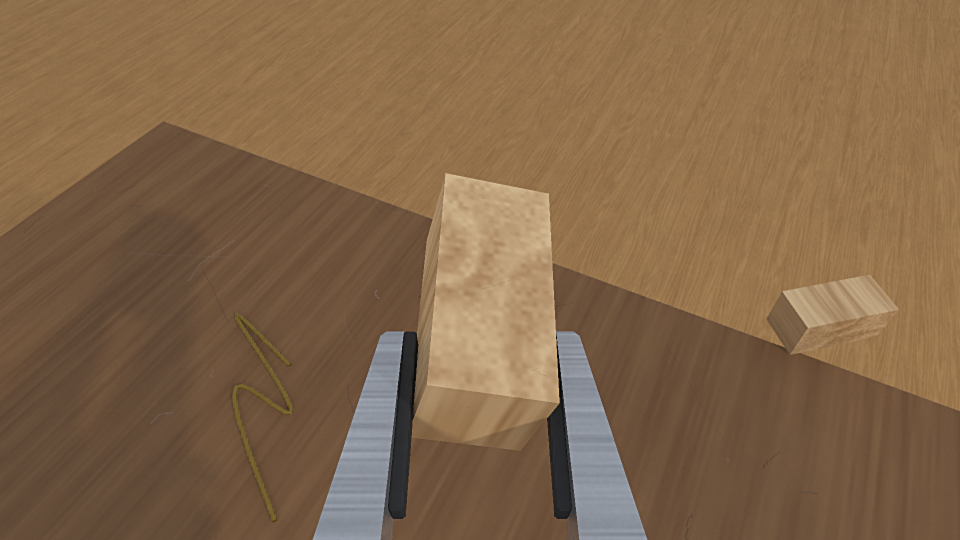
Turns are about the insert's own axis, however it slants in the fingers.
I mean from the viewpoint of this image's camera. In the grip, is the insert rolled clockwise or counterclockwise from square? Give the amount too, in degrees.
14 degrees clockwise

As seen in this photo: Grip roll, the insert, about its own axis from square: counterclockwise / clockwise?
Clockwise
